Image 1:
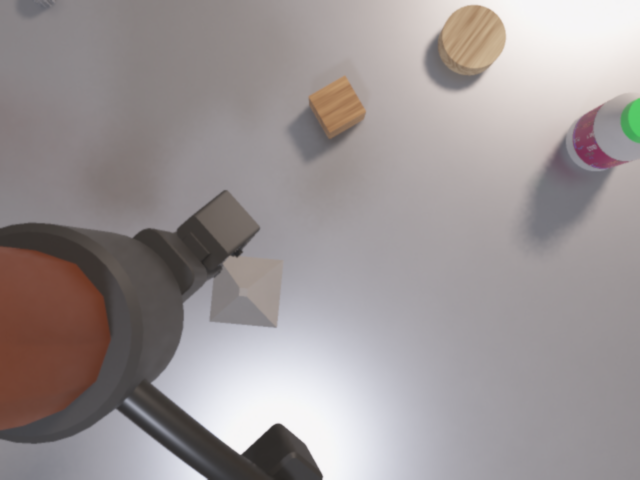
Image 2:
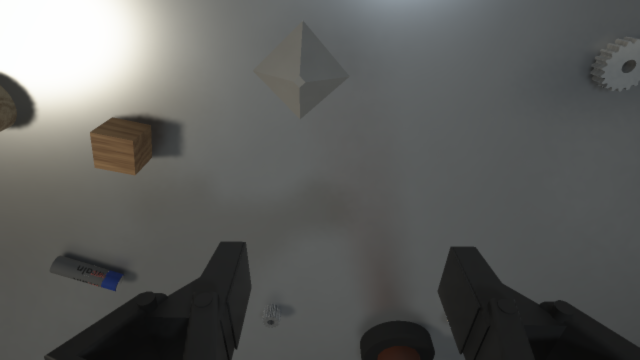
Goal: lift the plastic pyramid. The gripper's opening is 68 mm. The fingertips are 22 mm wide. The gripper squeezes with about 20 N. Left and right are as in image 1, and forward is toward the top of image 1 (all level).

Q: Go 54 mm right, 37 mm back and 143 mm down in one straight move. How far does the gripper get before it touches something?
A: All the way
